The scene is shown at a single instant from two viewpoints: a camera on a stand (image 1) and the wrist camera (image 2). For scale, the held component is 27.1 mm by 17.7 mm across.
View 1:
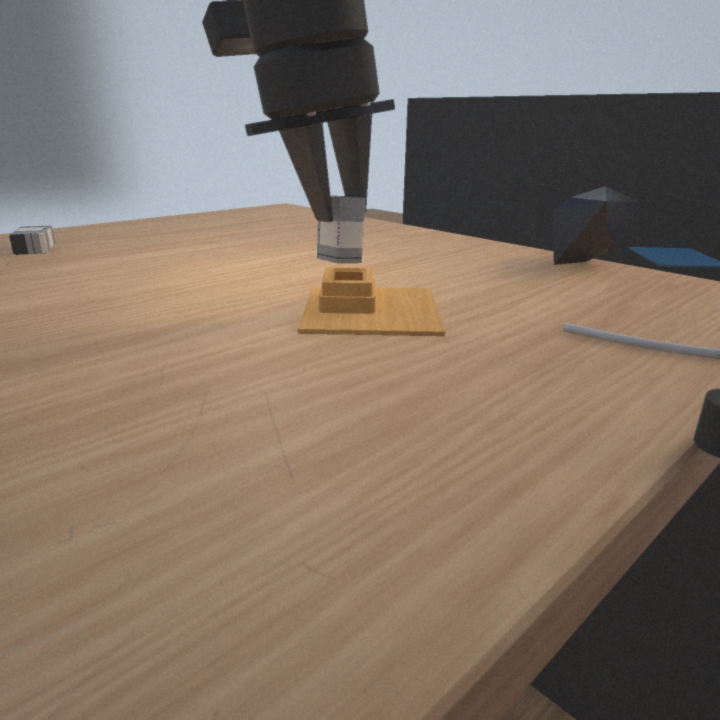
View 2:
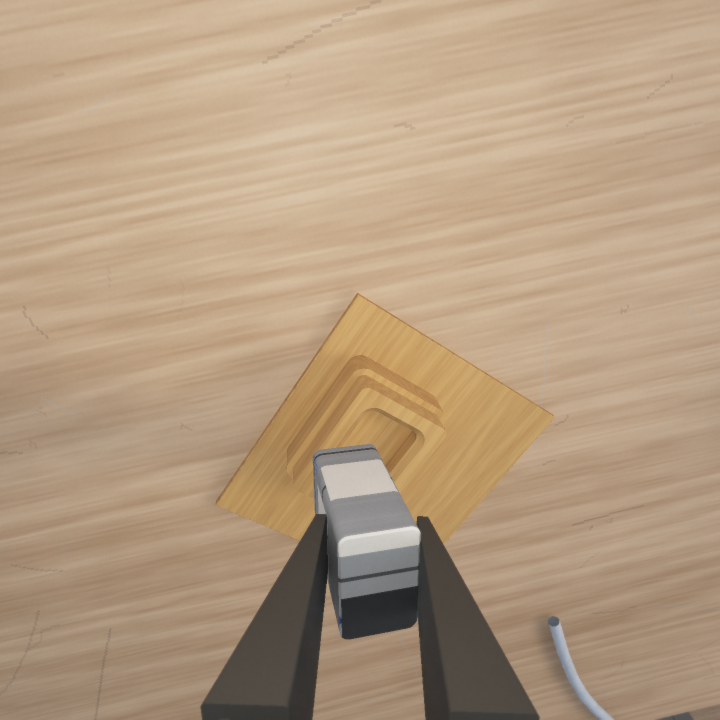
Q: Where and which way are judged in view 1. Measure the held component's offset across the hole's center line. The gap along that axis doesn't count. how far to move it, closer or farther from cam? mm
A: farther, 6.1 mm
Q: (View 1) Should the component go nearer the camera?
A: No
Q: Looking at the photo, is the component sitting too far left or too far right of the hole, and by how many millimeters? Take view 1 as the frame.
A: Too far left, 5.8 mm
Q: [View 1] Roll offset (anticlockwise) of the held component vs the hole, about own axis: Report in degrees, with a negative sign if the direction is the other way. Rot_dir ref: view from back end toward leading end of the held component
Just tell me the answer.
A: 34
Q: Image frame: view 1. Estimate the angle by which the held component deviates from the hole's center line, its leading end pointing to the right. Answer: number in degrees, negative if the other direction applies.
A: -3
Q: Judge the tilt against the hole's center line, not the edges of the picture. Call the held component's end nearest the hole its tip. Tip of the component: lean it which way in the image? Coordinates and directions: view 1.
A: Right
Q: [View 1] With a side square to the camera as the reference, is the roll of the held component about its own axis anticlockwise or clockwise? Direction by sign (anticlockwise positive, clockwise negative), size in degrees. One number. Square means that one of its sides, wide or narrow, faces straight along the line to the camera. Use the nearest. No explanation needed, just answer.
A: 31
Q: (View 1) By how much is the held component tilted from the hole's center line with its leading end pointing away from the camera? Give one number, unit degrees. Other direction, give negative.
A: -7
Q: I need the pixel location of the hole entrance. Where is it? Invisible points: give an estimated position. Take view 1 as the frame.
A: (348, 274)
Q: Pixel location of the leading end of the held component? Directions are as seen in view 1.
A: (338, 260)
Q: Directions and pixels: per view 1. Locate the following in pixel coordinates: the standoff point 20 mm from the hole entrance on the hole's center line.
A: (348, 242)
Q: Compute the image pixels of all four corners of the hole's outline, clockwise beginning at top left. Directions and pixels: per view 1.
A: (334, 268), (363, 269), (362, 280), (332, 279)
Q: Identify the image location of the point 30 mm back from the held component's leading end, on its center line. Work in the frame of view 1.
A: (341, 209)
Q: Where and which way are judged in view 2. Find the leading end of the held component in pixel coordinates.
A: (345, 489)
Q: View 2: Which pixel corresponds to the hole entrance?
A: (369, 460)
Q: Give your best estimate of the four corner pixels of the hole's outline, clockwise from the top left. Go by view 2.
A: (370, 411), (421, 438), (368, 505), (318, 481)
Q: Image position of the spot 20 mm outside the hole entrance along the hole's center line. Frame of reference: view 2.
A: (379, 504)
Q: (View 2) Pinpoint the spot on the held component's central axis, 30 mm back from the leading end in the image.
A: (371, 561)
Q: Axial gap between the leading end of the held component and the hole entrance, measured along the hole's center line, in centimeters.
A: 0.99 cm
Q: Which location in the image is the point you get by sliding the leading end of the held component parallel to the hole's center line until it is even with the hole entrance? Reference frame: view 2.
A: (342, 468)
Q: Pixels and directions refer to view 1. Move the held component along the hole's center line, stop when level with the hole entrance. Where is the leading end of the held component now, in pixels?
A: (338, 276)
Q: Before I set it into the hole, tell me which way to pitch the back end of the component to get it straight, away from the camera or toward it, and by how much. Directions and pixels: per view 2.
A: Away from the camera by 4°
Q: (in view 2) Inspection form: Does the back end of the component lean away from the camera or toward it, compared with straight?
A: The back end leans 4° toward the camera.
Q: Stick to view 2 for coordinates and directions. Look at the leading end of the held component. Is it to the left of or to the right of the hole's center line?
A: Left
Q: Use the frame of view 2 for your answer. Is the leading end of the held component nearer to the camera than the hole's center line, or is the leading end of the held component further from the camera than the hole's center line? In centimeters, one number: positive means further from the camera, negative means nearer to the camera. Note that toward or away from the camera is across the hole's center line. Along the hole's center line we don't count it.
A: 0.09
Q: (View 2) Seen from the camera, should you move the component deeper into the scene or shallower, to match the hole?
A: Shallower
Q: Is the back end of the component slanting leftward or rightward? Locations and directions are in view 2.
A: It slants rightward.
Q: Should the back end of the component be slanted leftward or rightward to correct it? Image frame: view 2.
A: It should be slanted leftward.
